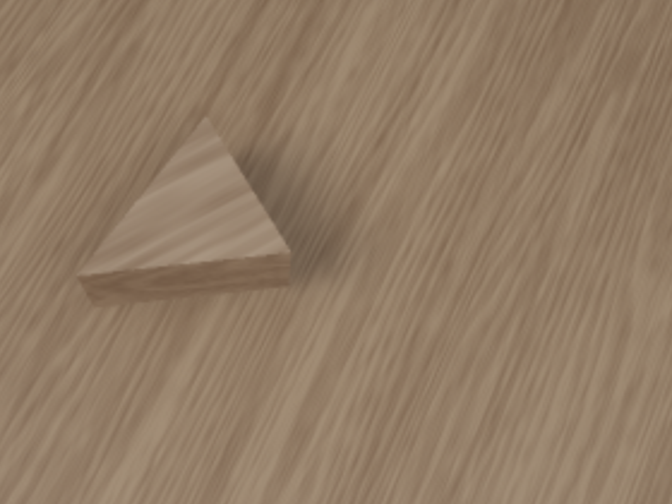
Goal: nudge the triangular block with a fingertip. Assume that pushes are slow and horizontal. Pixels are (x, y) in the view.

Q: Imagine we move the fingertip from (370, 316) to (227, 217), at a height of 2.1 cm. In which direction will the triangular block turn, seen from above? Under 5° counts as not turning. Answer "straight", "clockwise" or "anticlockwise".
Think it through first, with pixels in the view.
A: In the view, it goes mostly left.
The center of mass is at (195, 232). Projected to the push's height, it's at (194, 228).
The push's line passes above the center of mass.
Pushing left, above the center of mass, turns it counterclockwise.
Answer: anticlockwise
